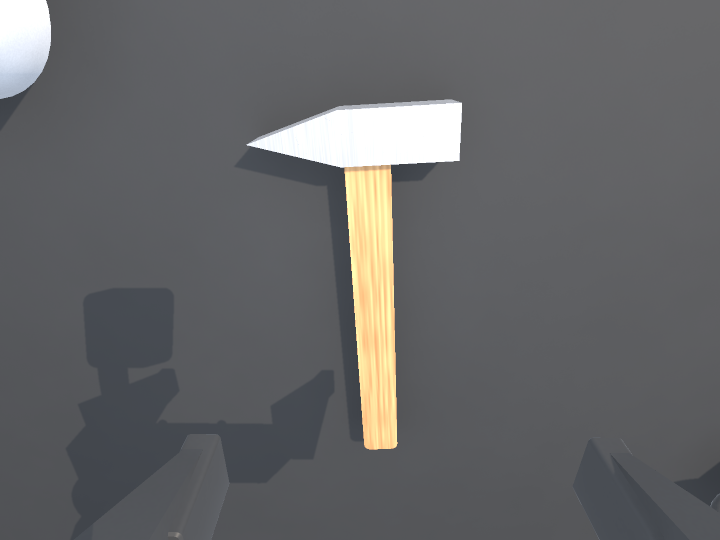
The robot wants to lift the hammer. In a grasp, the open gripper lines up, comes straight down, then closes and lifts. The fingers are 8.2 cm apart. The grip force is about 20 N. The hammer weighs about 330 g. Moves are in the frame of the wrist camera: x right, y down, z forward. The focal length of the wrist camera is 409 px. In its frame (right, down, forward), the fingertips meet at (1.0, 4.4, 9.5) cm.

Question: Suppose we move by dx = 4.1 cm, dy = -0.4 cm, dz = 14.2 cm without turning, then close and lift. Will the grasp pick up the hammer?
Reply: No.
